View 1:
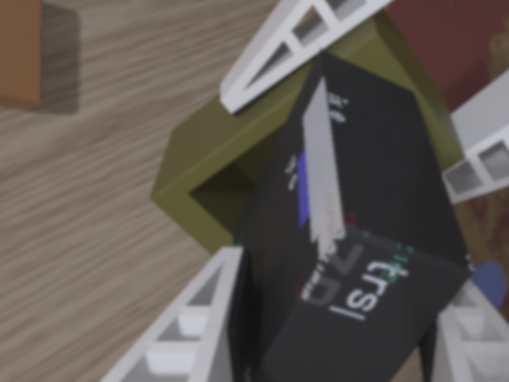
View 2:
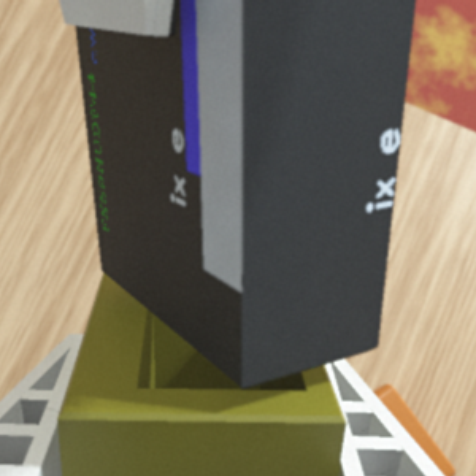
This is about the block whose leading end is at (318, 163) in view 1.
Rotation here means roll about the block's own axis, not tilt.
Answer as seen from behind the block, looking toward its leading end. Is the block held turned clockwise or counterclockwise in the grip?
Clockwise
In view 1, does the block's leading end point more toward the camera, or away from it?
Away
